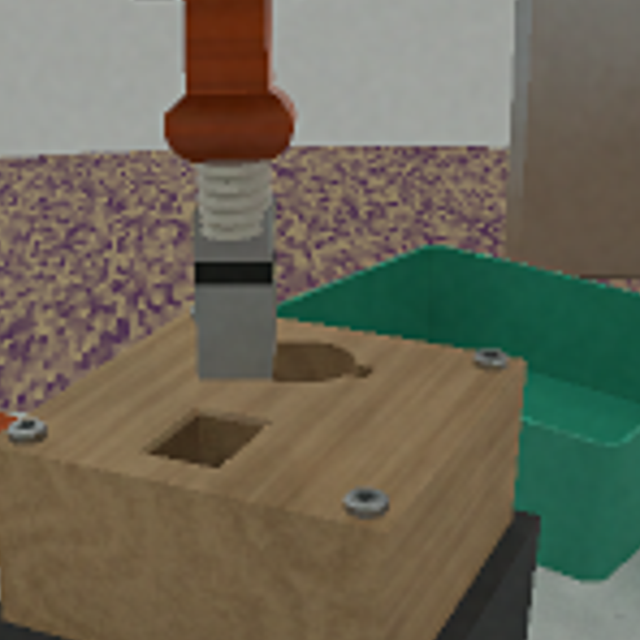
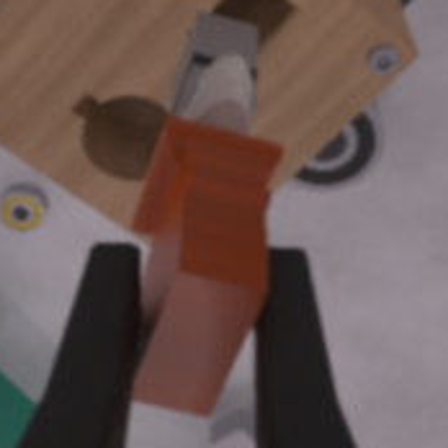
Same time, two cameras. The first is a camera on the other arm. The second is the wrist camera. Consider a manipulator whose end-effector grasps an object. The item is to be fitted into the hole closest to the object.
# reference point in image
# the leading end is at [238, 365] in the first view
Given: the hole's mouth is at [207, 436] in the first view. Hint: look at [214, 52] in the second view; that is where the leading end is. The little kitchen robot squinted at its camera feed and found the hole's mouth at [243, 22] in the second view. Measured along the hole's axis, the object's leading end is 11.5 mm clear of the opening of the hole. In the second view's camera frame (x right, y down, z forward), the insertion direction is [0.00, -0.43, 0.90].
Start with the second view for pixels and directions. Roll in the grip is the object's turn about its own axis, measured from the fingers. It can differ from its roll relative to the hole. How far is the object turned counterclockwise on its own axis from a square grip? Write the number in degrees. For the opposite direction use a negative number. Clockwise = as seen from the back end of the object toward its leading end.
-16

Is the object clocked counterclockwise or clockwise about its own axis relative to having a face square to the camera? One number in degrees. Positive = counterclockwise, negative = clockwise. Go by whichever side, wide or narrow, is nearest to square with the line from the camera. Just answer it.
-14

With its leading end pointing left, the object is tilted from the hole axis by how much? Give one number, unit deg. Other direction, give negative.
-1

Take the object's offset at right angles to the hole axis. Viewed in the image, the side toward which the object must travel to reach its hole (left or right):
Right

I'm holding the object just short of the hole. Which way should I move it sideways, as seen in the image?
Right.

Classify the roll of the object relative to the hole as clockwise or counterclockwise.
counterclockwise

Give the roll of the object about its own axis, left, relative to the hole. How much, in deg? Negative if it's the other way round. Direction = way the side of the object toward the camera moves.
23

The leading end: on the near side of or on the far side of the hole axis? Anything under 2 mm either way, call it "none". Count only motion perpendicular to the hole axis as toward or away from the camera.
none

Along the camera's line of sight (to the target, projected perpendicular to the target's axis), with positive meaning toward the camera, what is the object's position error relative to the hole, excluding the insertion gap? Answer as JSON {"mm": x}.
{"mm": -1}

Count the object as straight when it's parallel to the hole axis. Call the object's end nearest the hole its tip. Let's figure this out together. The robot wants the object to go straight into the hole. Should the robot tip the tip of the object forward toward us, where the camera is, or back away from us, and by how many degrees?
Back away from us, 6 degrees.
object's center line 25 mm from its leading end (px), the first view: [235, 215]
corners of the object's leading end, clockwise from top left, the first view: [208, 352], [274, 352], [271, 380], [199, 380]
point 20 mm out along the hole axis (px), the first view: [204, 323]
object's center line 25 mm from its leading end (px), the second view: [209, 130]
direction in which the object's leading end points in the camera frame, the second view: [0.02, -0.53, 0.85]
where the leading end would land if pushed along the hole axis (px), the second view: [215, 27]
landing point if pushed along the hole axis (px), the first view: [239, 429]
